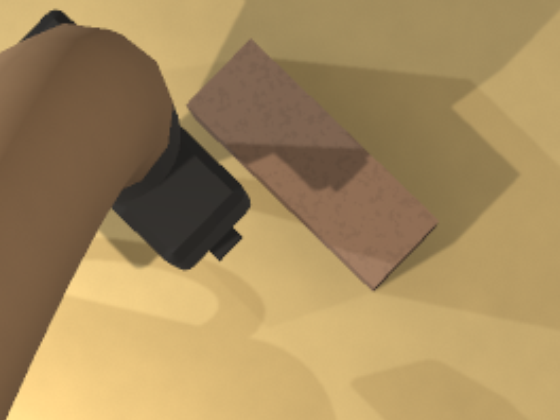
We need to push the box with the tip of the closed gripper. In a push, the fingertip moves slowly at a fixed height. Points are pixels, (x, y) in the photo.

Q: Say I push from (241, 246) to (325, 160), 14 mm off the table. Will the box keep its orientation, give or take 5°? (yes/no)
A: yes
